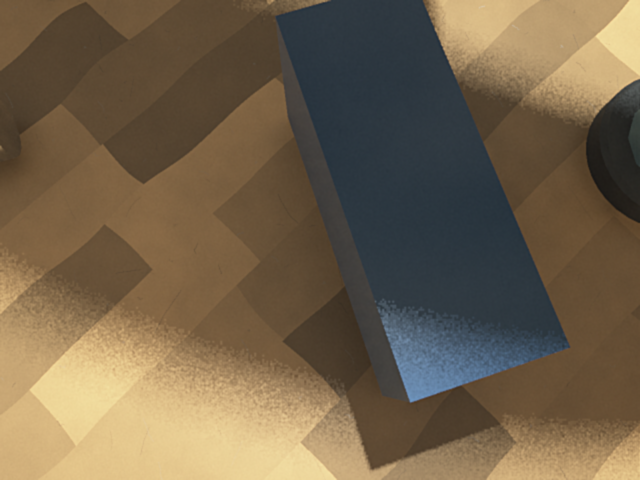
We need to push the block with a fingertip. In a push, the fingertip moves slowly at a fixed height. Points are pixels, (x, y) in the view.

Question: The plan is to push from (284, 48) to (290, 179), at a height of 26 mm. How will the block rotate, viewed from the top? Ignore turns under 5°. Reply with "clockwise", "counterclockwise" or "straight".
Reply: counterclockwise
